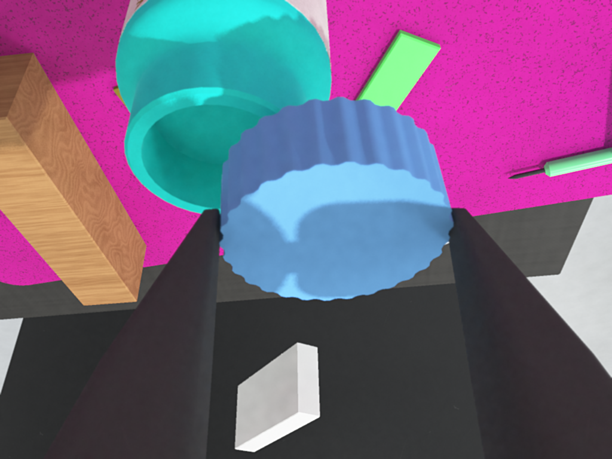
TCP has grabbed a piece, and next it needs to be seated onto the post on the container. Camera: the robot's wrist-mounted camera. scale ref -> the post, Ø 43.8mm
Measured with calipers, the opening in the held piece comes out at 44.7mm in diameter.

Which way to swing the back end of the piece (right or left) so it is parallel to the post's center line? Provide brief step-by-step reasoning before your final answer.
Leading end at [329, 180]
10 mm back along its center line: [333, 215]
If it were straight, that would be at [331, 215]
The difference has a component of 2.0 px right
At about 4.57 px/mm, that's 2.0 / 4.57 = 0.4 mm
Its back end leans asin(0.4 / 10) = 2° that way, so its leading end points left
So: left
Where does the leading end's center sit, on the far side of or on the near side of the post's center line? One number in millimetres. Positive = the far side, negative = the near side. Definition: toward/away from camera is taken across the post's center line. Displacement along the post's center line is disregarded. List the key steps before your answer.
Leading end at [329, 180], post at [218, 162]
Gap along the axis ≈ 8.0 mm
Pushed straight on, it lands at [327, 155]
Its miss has a component of 9.8 px to the near side
Scale that way ≈ 2.91 px/mm
Offset = 9.8 / 2.91 = 3.4 mm
So: -3.4
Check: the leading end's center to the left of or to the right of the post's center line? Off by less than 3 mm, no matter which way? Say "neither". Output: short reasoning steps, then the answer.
Leading end at [329, 180], post at [218, 162]
Gap along the axis ≈ 8.0 mm
Pushed straight on, it lands at [327, 155]
Its miss has a component of 109.1 px right
Scale that way ≈ 4.22 px/mm
Offset = 109.1 / 4.22 = 25.9 mm
So: right
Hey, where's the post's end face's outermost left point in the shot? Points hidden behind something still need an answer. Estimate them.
[129, 160]
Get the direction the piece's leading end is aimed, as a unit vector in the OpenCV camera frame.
[-0.07, -0.80, 0.60]
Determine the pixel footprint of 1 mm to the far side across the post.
2.9
